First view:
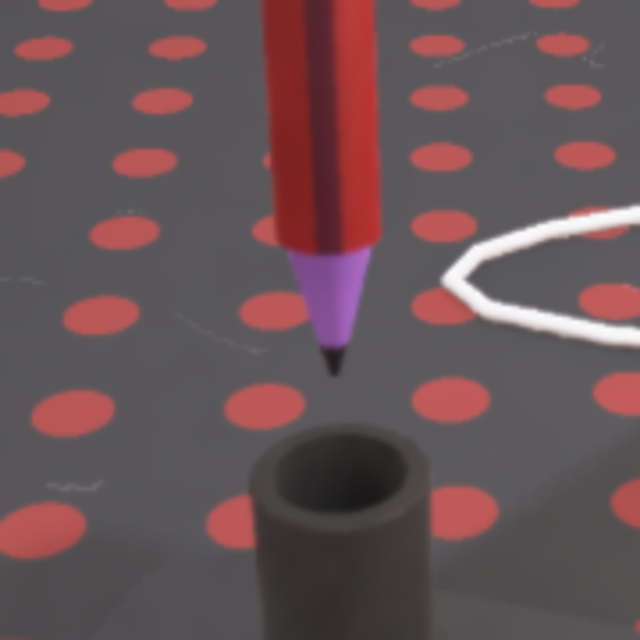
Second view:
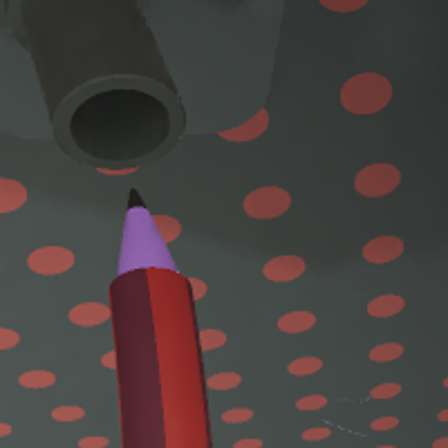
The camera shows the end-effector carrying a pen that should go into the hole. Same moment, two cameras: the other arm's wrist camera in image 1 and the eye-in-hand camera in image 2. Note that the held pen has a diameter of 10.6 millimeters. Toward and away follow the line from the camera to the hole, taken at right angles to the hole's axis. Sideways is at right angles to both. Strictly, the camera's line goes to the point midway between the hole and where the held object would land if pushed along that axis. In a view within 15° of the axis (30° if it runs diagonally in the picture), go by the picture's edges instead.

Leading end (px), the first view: (334, 373)
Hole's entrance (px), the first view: (340, 472)
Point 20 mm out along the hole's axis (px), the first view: (330, 315)
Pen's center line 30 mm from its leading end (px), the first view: (322, 107)
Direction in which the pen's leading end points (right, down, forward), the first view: [-0.05, 0.89, 0.44]
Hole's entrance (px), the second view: (120, 126)
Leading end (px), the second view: (133, 191)
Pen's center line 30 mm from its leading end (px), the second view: (162, 390)
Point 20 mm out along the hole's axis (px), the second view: (152, 234)
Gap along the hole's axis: 12.2 mm
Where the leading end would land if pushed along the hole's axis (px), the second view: (114, 128)
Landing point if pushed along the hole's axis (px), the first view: (340, 467)
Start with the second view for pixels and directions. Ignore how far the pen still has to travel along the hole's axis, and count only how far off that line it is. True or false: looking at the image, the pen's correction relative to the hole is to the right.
True
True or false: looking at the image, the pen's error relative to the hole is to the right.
False
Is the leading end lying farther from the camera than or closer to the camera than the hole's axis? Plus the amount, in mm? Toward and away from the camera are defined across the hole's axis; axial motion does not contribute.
Farther, 0.2 mm
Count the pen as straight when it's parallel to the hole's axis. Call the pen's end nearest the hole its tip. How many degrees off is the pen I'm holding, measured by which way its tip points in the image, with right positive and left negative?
4°
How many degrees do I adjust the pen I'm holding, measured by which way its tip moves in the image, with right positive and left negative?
-4°
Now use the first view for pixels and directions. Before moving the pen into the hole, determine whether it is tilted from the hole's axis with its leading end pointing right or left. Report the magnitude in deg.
Left, 1°
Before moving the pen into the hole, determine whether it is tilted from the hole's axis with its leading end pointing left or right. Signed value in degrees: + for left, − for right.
1
